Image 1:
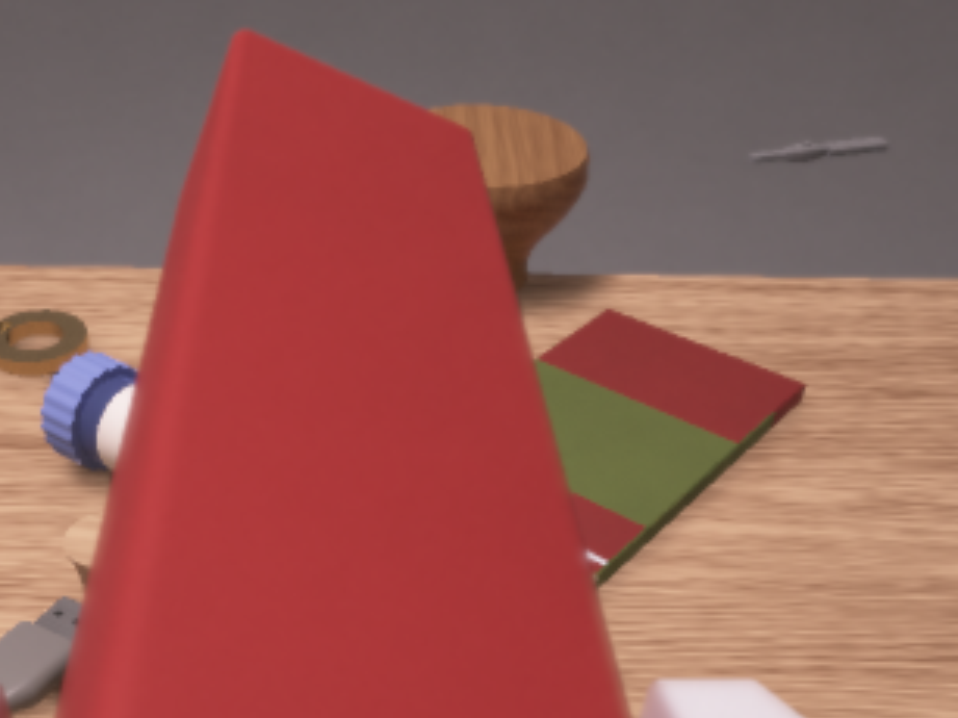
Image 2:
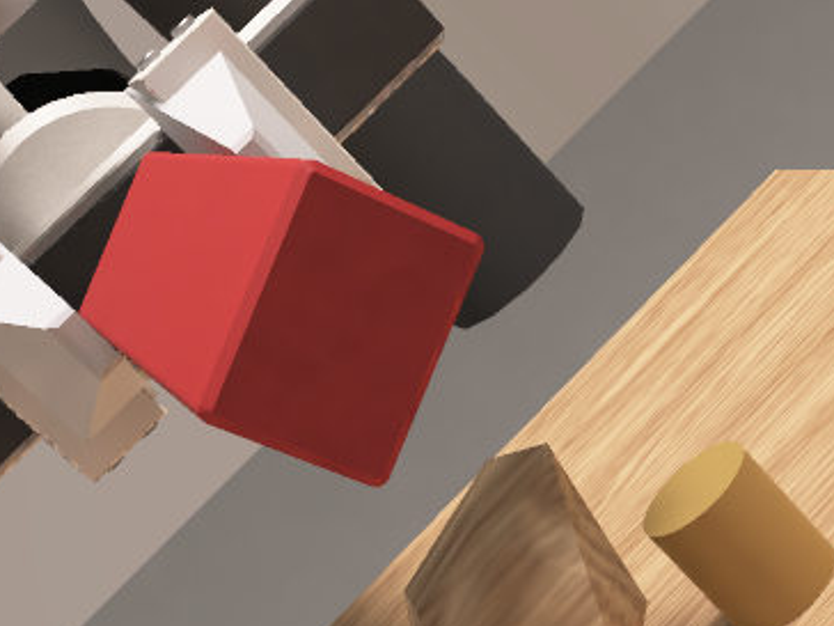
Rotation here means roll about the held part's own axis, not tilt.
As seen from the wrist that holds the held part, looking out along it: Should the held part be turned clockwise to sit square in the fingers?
No
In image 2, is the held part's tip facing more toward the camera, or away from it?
Toward
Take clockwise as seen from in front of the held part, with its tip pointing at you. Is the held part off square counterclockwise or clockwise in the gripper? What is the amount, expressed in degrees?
Counterclockwise, 23°
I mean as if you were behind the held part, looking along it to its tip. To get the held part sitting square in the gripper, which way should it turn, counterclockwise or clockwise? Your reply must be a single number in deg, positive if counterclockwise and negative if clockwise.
+23
